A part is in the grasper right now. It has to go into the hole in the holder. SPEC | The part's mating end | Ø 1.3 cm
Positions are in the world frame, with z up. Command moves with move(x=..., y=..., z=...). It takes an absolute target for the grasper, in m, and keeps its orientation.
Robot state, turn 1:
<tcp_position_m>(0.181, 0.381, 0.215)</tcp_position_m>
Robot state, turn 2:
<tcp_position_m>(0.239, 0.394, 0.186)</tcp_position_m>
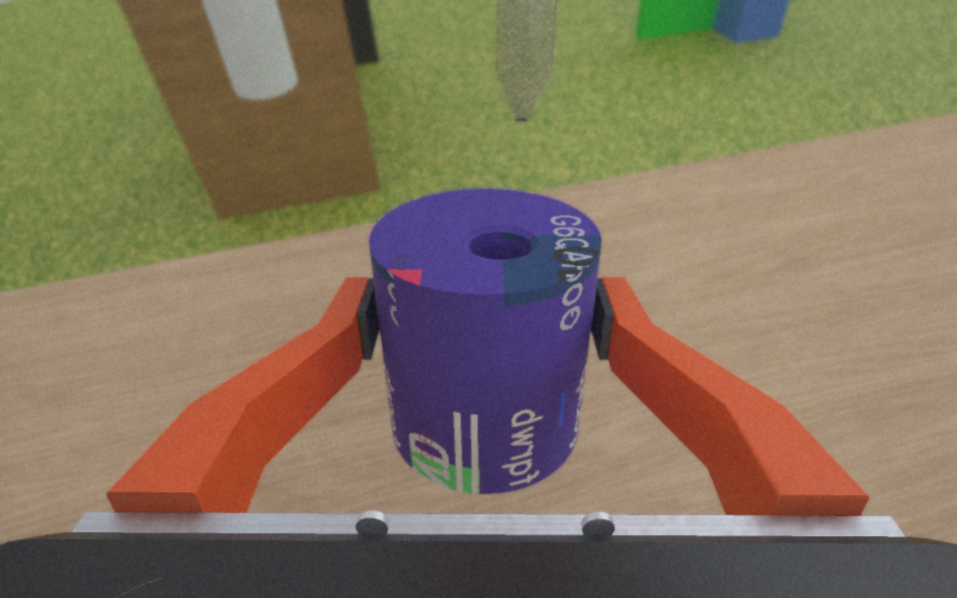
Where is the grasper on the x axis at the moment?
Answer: 0.239
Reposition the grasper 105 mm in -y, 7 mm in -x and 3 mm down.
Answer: move(x=0.232, y=0.289, z=0.183)
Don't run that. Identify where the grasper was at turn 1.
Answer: (0.181, 0.381, 0.215)
